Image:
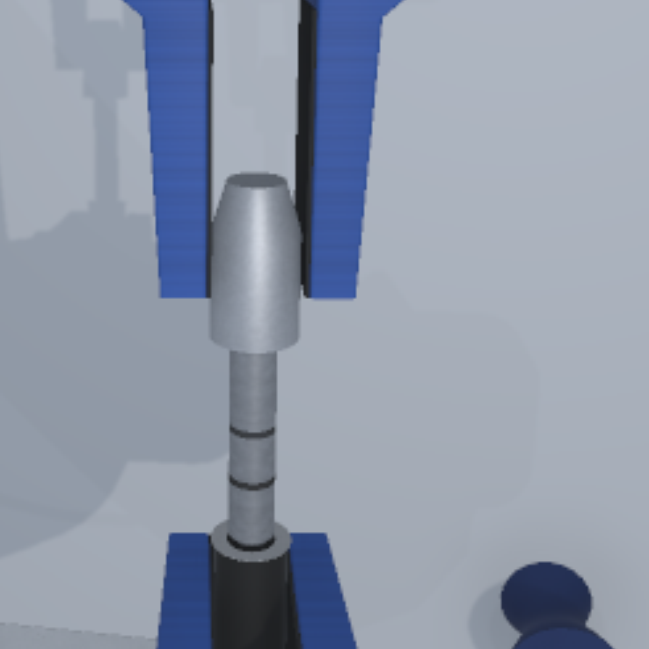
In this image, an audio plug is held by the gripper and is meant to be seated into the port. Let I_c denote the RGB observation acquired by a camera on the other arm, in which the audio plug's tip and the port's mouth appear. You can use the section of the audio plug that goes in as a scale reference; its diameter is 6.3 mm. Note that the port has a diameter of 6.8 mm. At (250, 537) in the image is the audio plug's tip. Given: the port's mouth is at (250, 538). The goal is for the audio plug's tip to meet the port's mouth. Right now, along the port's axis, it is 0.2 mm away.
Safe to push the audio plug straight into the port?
Yes. It's lined up and straight, so push it straight in.
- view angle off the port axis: 58°
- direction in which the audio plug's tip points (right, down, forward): [0.00, 0.98, 0.22]
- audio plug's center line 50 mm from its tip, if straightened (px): (255, 189)
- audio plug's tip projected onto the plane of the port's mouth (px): (250, 538)
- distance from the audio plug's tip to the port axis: 0.0 mm
